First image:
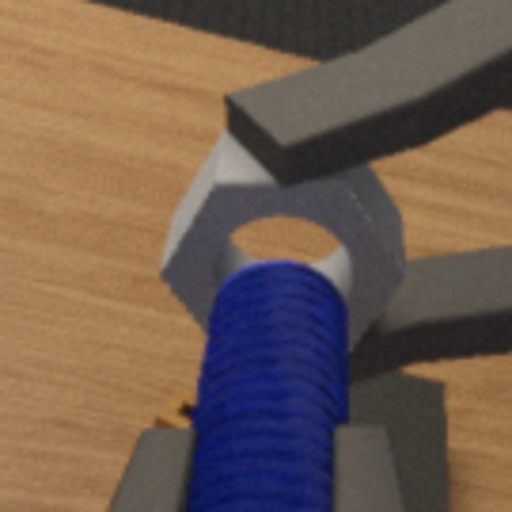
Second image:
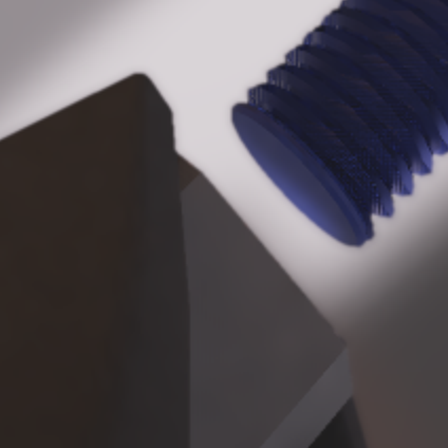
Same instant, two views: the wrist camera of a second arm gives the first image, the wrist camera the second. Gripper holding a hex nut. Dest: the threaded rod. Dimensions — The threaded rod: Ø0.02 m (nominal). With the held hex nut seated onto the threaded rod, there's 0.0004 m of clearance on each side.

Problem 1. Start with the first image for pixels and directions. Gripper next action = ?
It's lined up and straight, so slide it straight on.
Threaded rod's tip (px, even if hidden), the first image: (279, 313)
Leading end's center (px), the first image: (283, 275)
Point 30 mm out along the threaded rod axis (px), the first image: (289, 202)
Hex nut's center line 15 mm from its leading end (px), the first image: (287, 221)
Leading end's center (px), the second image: (230, 240)
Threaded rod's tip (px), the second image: (289, 178)
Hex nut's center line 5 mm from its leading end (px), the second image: (196, 275)
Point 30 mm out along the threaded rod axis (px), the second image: (78, 396)
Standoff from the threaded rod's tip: 0.9 cm
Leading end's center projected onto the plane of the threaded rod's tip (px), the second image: (290, 178)
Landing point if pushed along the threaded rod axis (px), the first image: (279, 313)

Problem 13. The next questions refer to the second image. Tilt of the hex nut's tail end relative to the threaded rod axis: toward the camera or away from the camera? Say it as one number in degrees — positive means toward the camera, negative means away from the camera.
0
